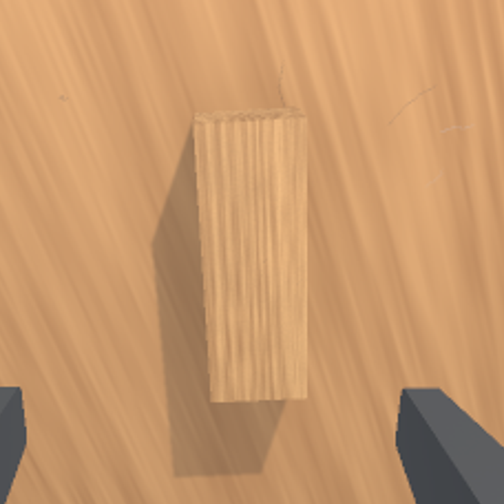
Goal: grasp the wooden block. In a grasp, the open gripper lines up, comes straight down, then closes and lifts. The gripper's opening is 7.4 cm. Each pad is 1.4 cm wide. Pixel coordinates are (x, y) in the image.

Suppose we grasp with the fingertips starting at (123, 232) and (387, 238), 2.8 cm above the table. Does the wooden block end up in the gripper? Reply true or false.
false
